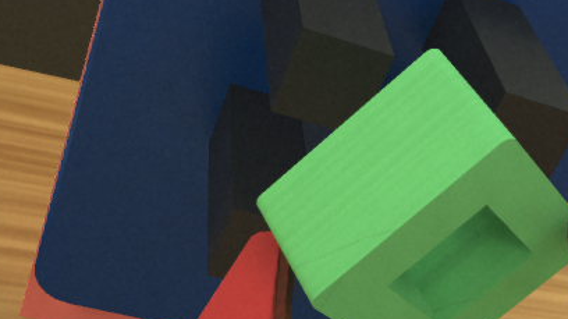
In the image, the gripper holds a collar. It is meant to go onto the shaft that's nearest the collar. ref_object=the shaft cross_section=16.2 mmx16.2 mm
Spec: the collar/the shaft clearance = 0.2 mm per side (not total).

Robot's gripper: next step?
Swing the collar's rear end 16 degrees left and 14 degrees towards the camera, pivoting on its leading end. Twist it 32 degrees counterclockwise, as seen from its rear end. Shift the collar 6.7 mm left and 2.5 mm towards the camera. Then guide it straight on.

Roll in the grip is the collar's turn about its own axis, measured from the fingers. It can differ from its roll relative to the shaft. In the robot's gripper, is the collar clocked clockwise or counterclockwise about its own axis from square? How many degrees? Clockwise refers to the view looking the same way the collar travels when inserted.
28 degrees counterclockwise

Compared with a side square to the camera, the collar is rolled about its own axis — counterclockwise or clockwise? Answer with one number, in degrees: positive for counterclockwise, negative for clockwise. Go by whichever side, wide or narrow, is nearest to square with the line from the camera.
+8

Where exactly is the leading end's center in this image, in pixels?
[397, 176]

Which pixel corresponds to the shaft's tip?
[331, 84]

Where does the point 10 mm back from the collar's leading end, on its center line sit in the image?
[429, 221]

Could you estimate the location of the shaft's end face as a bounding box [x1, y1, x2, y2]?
[270, 27, 394, 136]

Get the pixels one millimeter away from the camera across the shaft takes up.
5.3

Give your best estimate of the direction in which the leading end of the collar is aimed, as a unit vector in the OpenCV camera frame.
[-0.42, -0.67, 0.61]

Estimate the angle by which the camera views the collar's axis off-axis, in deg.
51

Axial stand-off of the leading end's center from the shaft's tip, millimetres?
27.5 mm

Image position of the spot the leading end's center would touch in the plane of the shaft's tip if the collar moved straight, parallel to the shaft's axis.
[373, 87]

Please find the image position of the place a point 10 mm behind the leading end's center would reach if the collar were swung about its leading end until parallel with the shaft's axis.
[408, 216]
